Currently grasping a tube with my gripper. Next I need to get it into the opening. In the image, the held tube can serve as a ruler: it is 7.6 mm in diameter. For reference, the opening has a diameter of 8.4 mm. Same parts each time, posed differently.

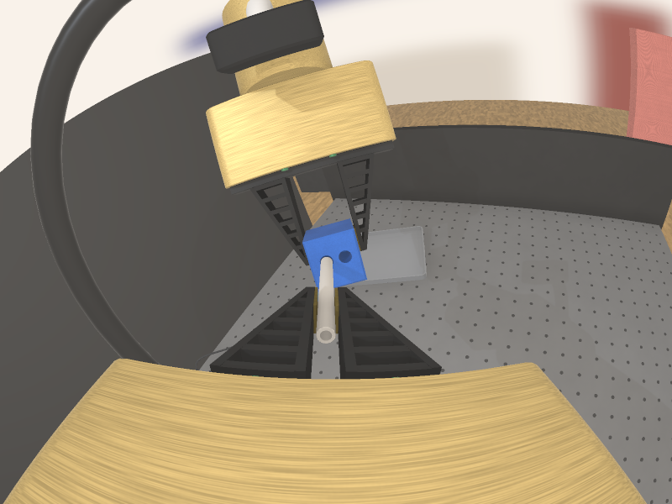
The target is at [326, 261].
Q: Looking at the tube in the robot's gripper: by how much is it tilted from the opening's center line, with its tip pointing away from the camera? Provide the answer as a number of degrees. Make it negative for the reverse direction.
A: 0
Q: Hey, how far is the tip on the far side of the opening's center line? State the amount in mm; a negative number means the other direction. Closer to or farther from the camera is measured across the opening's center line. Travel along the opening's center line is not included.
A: 0.0

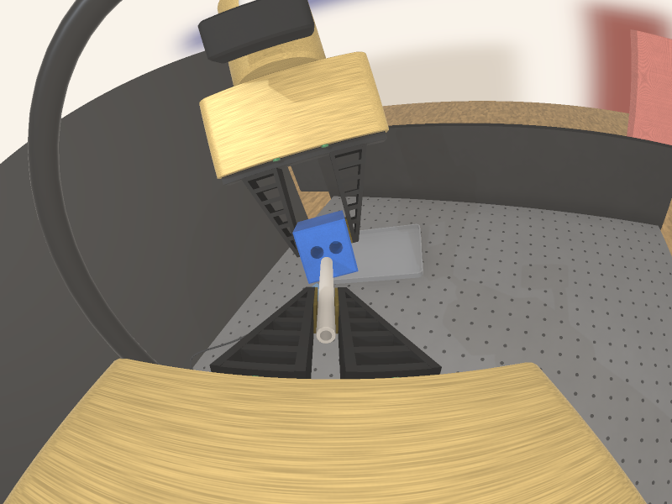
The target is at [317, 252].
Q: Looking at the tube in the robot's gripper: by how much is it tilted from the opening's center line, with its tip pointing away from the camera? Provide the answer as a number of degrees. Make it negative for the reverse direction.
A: 0
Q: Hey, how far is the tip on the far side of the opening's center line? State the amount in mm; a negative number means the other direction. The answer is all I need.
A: 6.2

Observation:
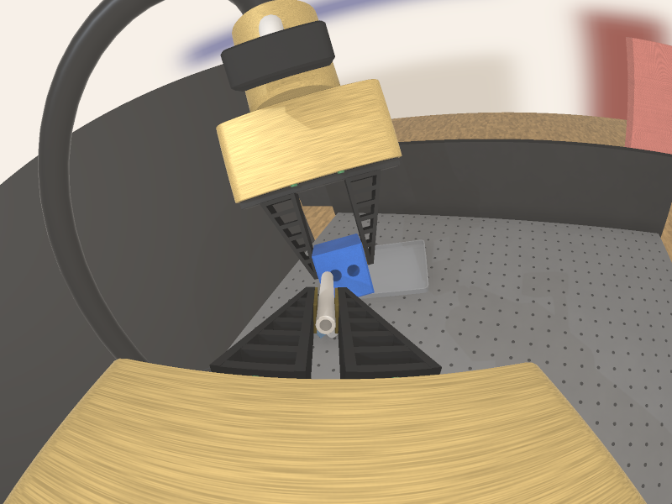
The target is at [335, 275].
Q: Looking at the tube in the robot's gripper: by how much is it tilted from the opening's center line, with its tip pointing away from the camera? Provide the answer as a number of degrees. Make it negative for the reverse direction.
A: 7
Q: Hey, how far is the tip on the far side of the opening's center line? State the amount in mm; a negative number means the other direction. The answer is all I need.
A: -0.6

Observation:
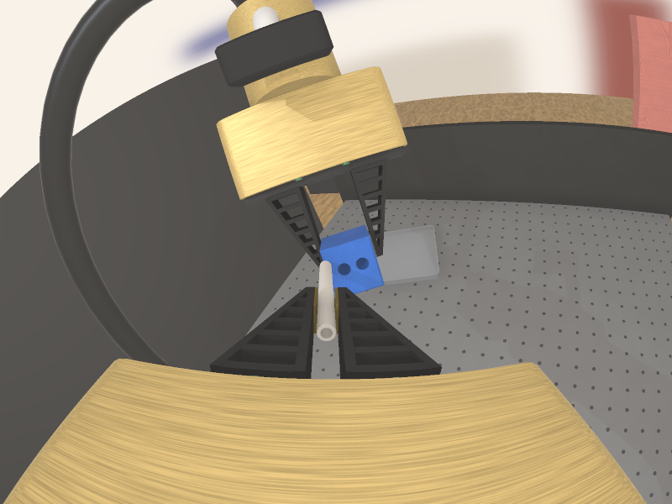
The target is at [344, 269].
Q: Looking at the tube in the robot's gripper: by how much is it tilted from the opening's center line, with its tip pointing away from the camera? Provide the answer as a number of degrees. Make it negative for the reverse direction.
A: 2
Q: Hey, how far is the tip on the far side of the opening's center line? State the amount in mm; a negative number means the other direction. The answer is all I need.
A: -3.0
